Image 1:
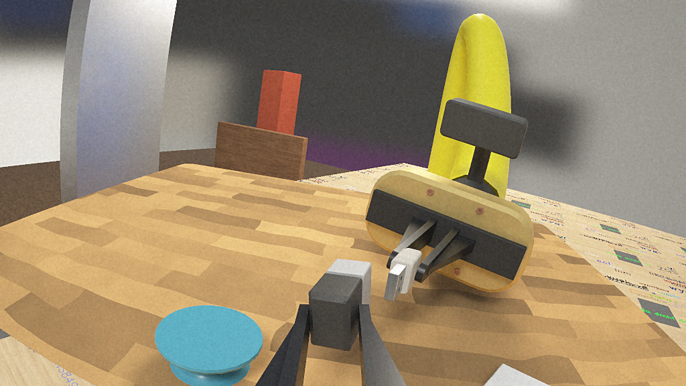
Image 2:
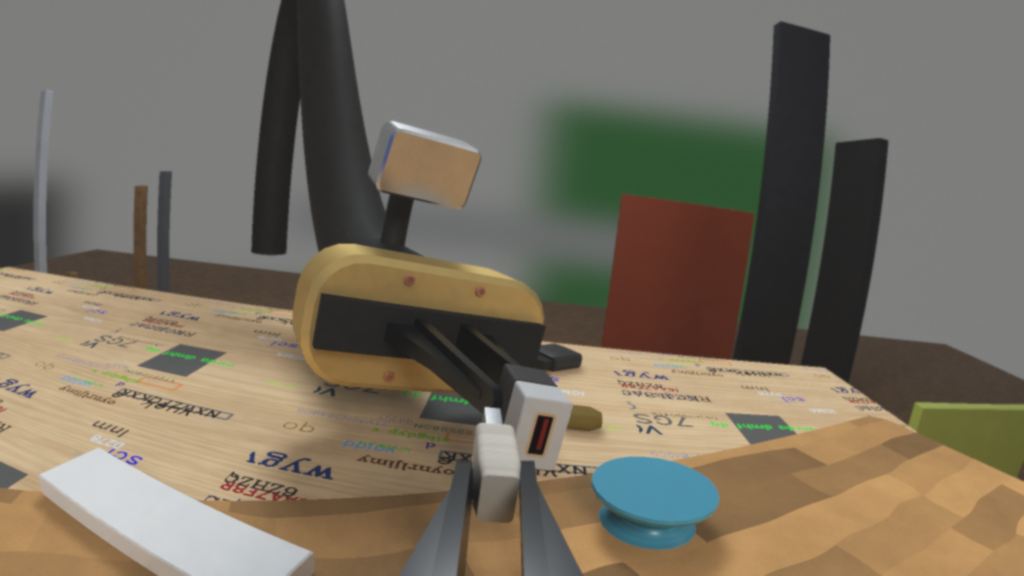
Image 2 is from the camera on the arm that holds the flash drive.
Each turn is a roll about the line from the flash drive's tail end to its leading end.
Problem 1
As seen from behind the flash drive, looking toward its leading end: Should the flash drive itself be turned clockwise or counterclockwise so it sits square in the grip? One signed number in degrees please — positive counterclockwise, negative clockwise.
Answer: 8
